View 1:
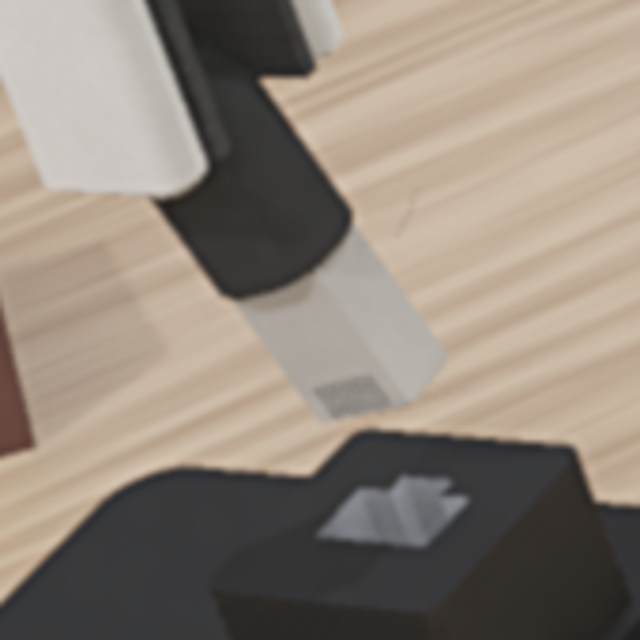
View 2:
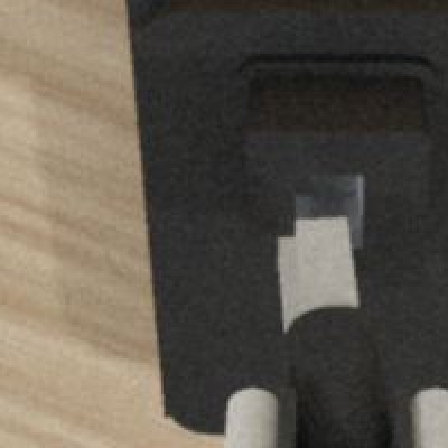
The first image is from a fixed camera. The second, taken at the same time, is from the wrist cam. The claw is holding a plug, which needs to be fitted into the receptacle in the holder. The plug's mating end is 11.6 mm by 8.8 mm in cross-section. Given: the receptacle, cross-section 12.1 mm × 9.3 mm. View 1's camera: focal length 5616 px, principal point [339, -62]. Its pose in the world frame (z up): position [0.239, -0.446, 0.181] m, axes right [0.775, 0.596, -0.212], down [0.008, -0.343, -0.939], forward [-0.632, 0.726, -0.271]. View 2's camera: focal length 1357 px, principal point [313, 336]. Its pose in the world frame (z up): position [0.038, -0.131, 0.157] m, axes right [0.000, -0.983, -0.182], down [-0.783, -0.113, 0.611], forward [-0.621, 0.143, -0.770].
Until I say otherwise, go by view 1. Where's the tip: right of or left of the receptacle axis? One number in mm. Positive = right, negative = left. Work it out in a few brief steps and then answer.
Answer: Tip at [386, 392], receptacle at [392, 517]
Gap along the axis ≈ 11.7 mm
Pushed straight in, it lands at [428, 503]
Its miss has a component of 38.2 px right
Scale that way ≈ 11.48 px/mm
Offset = 38.2 / 11.48 = 3.3 mm
Answer: 3.3
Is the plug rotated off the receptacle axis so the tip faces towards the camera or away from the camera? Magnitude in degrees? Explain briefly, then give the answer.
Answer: If it were straight, the plug would be seen about 62° from end-on
It's seen about 70° from end-on
Its back end leans 70 - 62 = 8° away from the camera, so its tip points towards the camera
Answer: Towards, 8°
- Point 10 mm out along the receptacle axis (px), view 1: [356, 422]
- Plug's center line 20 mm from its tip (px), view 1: [257, 213]
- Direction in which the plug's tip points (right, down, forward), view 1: [0.55, 0.79, 0.28]
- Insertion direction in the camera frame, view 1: [0.32, 0.86, 0.40]
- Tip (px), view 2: [320, 246]
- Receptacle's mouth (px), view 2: [336, 212]
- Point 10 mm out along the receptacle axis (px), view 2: [337, 254]
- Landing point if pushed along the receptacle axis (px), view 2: [319, 198]
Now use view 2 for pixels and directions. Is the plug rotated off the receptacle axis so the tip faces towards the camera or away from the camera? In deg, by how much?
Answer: Towards, 15°
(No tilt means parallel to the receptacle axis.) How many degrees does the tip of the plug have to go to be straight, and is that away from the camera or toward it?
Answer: 15°, away from the camera
